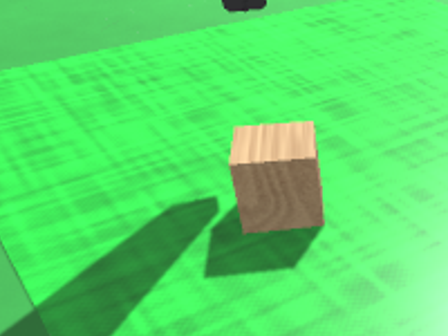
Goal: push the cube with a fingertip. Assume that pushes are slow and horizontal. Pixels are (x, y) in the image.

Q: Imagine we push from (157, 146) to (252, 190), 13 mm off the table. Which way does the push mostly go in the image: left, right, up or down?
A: right

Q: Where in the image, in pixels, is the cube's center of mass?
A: (279, 176)

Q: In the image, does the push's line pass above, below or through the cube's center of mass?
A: Below it

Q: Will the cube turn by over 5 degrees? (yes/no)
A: yes
